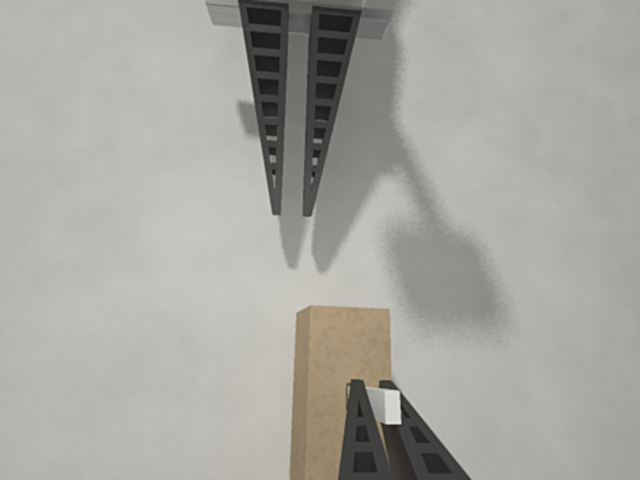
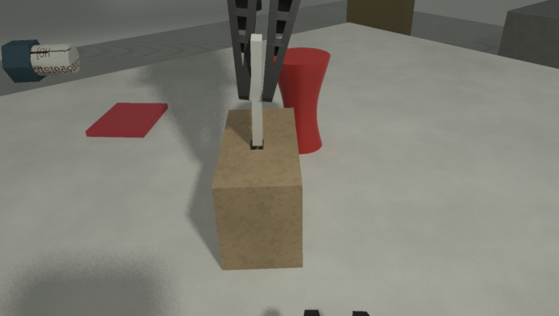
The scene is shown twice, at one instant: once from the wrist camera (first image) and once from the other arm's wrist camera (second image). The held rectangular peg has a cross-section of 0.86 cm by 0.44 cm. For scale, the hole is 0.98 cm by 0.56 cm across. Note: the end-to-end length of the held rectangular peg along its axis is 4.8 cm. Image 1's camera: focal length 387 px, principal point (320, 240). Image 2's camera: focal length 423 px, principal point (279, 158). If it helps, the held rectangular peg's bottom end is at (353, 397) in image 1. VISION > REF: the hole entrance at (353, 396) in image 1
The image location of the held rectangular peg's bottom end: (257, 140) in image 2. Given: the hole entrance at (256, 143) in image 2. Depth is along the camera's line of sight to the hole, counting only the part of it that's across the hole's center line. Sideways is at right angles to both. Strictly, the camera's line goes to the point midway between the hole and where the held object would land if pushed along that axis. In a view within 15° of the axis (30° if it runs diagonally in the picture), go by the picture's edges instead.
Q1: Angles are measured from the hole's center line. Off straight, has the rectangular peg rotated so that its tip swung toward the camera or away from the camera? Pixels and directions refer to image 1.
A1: Away from the camera
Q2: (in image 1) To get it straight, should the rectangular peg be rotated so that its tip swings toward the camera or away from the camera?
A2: Toward the camera
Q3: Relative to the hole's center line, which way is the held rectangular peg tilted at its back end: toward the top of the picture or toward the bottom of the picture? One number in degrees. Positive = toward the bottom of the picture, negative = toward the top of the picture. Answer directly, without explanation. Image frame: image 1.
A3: -3
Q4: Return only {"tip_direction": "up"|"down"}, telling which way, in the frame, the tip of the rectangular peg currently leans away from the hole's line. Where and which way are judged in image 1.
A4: {"tip_direction": "down"}
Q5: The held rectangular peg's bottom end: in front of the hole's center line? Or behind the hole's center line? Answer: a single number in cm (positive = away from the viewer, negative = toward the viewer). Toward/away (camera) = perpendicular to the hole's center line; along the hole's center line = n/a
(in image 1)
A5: -0.1
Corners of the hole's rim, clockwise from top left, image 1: (347, 383), (360, 383), (360, 409), (346, 409)
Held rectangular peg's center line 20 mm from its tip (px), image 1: (366, 400)
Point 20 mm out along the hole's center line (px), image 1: (369, 404)
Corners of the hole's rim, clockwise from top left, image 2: (250, 139), (262, 138), (262, 148), (250, 149)
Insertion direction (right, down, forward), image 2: [0.03, 0.87, 0.50]
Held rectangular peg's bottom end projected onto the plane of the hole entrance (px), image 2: (257, 143)
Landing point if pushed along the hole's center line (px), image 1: (352, 397)
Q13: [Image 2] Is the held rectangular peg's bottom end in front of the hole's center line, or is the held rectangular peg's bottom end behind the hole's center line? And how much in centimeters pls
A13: 0.0 cm
